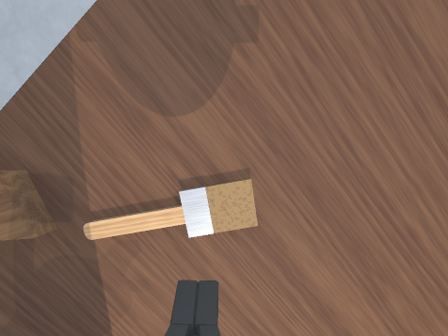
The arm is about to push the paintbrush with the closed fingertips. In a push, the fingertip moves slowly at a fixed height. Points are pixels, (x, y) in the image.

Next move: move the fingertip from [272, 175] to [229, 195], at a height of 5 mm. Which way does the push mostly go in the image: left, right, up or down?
left

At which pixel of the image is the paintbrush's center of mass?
[186, 213]

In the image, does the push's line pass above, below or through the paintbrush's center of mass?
Through it

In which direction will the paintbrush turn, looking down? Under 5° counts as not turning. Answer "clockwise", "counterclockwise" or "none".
none
